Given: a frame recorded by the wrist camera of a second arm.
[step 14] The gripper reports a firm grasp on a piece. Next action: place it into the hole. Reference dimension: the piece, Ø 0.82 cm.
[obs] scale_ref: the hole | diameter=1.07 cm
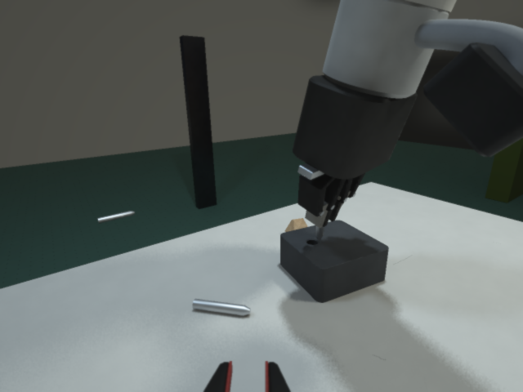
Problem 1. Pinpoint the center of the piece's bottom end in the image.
[318, 238]

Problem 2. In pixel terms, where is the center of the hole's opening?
[312, 241]

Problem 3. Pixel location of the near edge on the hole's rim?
[312, 244]

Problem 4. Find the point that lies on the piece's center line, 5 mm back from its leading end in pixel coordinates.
[319, 234]

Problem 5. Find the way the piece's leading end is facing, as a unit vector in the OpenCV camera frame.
[0.01, 0.92, 0.39]

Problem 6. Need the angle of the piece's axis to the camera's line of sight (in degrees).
59

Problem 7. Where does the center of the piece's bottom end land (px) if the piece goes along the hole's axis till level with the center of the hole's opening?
[318, 243]

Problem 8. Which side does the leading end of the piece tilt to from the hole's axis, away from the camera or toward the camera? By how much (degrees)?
Hard to tell from this view: probably between 9° toward and 22° away. I'd look again from closer, or from another side.
